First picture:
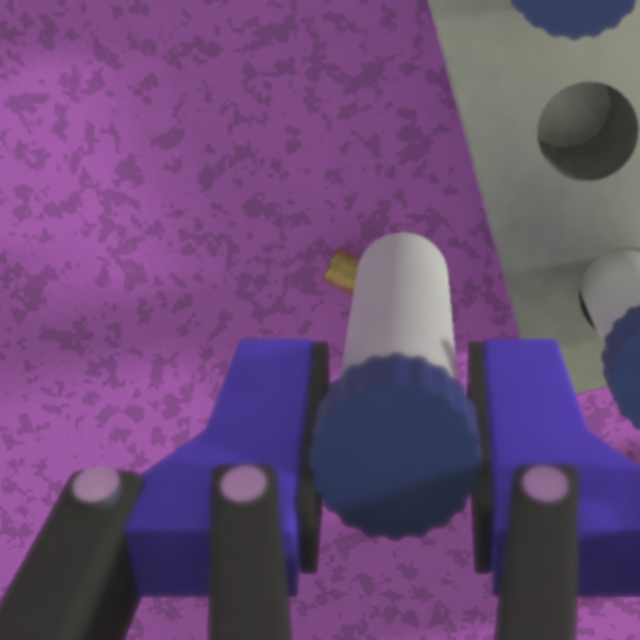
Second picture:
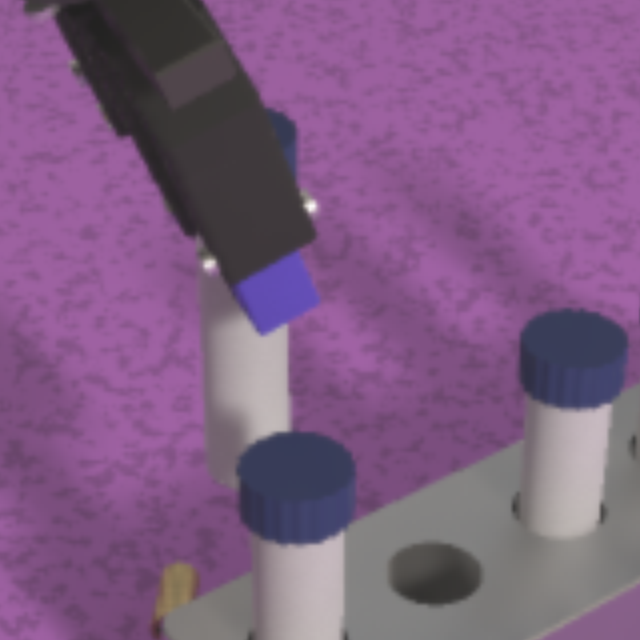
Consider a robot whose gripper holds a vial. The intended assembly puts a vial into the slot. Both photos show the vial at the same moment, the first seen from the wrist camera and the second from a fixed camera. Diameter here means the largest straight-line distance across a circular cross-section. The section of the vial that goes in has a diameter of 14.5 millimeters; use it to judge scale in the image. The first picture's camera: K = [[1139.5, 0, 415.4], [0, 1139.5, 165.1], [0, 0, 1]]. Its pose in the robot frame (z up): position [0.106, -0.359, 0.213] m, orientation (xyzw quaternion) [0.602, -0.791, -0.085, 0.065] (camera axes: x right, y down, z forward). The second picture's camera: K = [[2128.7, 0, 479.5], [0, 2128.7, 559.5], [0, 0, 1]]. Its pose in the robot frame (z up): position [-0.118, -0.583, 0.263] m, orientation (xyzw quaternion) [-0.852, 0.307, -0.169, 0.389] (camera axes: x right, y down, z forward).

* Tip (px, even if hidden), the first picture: [402, 274]
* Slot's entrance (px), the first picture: [588, 131]
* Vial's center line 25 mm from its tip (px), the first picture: [400, 328]
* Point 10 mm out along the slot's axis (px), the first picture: [597, 143]
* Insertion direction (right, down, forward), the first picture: [0.00, -0.21, 0.98]
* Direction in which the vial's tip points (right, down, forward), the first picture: [0.00, -0.21, 0.98]
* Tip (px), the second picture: [247, 467]
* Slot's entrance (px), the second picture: [433, 573]
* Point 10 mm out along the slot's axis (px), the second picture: [436, 527]
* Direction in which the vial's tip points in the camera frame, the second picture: [-0.05, 0.77, 0.64]
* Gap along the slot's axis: 7.3 mm
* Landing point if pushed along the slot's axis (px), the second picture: [248, 500]
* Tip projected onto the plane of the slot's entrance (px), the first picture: [402, 260]

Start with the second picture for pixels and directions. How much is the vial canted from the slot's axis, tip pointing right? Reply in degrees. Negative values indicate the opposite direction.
0

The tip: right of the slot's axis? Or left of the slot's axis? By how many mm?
32.0 mm left

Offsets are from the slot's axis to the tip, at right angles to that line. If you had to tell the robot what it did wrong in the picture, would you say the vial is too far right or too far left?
I'd say it's too far left.

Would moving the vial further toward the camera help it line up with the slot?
Yes

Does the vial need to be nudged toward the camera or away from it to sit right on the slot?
Toward it

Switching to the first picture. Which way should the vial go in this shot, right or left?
It should go right.

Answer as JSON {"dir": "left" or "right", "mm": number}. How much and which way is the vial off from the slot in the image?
{"dir": "left", "mm": 30.3}
